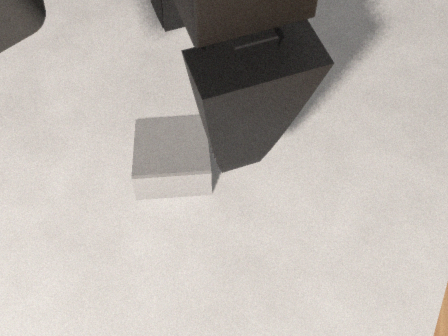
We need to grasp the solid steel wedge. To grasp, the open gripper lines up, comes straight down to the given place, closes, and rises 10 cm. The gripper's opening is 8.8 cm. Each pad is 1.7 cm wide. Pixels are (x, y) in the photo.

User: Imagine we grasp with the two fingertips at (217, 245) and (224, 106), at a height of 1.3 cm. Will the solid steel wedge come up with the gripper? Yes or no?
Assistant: No
